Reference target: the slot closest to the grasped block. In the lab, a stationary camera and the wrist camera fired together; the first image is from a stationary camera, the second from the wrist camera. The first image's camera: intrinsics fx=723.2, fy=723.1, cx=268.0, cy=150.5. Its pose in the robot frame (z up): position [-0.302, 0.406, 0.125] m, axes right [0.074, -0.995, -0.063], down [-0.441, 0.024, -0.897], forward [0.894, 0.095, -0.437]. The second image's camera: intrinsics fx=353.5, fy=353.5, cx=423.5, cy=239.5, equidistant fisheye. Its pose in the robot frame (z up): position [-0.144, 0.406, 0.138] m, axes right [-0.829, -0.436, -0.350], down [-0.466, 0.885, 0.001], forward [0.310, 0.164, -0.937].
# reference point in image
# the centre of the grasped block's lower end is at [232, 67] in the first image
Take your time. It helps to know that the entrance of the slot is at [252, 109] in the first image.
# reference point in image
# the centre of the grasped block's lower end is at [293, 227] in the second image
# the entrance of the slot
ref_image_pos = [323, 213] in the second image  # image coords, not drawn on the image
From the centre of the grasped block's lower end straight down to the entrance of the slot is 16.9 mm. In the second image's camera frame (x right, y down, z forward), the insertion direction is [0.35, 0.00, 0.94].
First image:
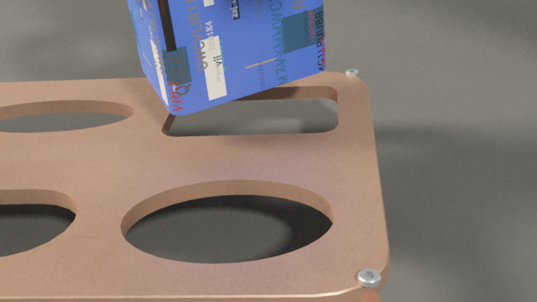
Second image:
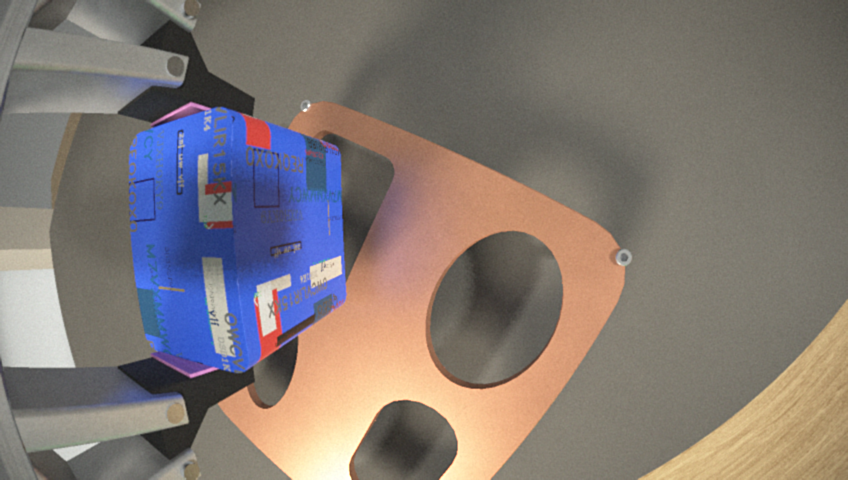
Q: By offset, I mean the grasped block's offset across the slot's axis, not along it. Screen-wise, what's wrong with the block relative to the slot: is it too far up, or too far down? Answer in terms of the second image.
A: It's too far down on the screen.
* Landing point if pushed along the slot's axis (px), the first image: [236, 111]
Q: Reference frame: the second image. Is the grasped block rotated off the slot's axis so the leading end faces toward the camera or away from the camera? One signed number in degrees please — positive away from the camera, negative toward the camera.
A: 11
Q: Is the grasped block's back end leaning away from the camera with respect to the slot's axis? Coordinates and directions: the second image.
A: No
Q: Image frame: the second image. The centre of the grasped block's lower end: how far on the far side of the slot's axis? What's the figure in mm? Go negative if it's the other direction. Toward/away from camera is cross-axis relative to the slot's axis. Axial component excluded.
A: 1
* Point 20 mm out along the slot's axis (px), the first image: [248, 56]
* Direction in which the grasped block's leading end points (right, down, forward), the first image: [0.08, 0.79, 0.61]
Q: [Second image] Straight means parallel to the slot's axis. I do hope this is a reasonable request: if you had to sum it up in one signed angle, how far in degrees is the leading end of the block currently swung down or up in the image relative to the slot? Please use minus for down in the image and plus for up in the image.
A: +5°
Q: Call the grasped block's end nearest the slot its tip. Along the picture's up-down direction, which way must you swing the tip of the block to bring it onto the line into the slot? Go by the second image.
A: Downward
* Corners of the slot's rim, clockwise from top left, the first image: [180, 90], [337, 85], [338, 132], [157, 137]
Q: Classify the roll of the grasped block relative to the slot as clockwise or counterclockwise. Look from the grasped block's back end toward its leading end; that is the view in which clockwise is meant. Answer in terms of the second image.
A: Counterclockwise
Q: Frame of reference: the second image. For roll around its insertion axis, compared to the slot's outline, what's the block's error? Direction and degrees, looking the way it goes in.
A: Counterclockwise 28°
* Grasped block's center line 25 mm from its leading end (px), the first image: [223, 1]
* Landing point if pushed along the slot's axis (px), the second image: [321, 228]
